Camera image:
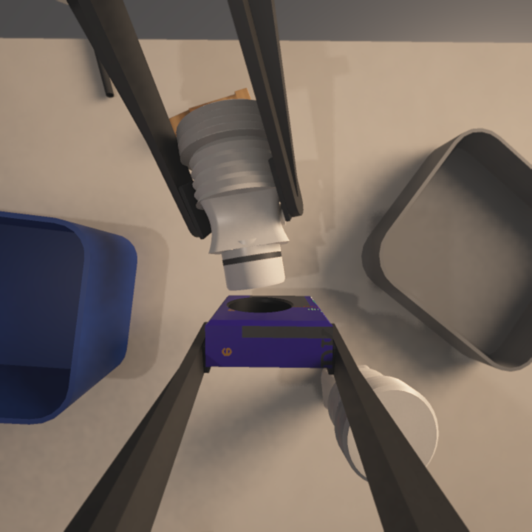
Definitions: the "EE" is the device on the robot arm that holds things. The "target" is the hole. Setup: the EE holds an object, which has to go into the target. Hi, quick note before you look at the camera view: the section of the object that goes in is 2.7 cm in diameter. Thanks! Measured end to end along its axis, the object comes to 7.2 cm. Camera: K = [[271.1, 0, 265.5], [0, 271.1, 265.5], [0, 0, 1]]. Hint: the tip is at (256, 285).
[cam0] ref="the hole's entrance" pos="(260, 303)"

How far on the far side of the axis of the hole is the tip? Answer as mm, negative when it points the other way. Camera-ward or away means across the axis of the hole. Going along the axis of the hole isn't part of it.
-7.2
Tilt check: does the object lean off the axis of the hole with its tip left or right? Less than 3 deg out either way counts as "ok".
Right
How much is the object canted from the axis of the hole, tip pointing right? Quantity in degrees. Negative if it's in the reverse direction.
9
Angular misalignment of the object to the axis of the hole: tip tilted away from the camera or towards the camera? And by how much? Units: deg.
Towards, 5 deg
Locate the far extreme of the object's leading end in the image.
(256, 283)
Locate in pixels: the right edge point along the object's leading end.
(283, 281)
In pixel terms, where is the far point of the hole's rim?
(259, 297)
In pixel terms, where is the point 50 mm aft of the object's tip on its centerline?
(239, 177)
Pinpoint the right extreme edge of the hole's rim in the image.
(291, 303)
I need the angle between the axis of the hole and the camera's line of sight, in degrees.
77 deg
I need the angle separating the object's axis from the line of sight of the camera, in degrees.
85 deg
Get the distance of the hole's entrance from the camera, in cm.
13.4 cm
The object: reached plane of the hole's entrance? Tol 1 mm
No
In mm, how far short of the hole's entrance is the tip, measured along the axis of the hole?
10.4 mm
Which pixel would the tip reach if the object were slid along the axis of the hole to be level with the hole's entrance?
(256, 307)
